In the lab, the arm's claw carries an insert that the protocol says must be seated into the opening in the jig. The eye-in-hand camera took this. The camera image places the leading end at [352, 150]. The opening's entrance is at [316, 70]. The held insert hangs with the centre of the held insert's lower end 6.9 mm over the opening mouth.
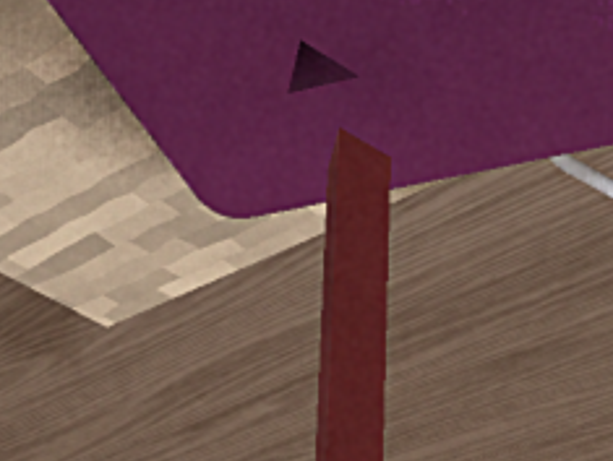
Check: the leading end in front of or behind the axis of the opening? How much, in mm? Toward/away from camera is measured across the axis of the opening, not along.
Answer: behind, 4 mm
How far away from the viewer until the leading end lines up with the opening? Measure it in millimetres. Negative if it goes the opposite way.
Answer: -4
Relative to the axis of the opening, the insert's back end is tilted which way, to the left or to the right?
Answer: left
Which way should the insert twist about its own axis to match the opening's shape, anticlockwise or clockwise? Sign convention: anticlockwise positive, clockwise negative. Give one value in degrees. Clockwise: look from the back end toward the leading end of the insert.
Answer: -1
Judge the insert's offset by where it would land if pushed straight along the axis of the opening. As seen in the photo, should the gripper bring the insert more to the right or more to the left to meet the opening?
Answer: It should bring it more to the left.
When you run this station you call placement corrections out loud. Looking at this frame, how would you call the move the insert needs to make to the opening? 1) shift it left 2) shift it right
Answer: 1
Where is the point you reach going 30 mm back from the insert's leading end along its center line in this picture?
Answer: [343, 403]
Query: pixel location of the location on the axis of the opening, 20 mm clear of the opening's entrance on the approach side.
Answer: [315, 236]
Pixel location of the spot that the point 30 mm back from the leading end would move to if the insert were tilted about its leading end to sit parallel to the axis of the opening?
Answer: [354, 404]
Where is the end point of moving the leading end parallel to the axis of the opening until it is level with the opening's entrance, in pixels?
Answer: [352, 95]
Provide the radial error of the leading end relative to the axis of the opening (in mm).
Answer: 6 mm
